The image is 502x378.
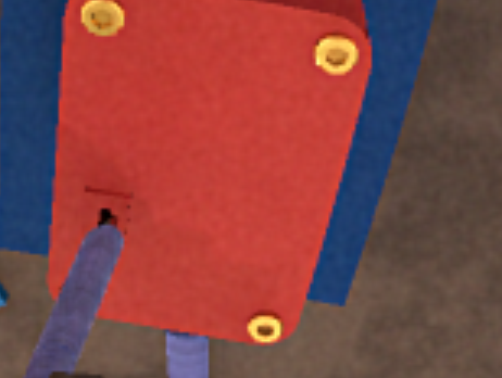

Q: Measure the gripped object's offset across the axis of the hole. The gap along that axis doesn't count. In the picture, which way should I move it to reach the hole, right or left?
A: left

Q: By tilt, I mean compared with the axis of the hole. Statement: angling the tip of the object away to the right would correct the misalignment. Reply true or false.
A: false

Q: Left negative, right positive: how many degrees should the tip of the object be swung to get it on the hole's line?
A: -8°

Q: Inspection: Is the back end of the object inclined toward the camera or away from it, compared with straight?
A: The back end is inclined 2° away from the camera.
